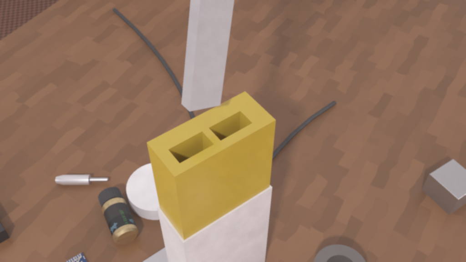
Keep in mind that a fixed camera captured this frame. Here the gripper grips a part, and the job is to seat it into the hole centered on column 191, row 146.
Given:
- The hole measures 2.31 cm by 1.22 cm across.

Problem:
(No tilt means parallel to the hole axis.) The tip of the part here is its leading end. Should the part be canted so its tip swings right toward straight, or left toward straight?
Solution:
Right
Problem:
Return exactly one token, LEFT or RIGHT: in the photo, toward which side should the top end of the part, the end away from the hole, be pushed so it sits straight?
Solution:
LEFT
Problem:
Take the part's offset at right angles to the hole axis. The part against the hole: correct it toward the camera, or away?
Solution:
toward the camera
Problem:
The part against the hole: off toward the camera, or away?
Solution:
away
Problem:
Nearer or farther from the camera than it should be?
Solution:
farther
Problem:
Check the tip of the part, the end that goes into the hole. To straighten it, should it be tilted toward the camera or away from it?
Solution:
Away from it
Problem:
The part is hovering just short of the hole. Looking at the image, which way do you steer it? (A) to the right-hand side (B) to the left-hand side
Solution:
B
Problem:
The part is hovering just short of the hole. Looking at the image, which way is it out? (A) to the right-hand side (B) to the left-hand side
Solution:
A
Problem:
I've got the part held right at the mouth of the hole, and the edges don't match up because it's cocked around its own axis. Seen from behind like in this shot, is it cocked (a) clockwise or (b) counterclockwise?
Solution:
a
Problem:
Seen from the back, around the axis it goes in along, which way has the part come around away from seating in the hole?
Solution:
Clockwise
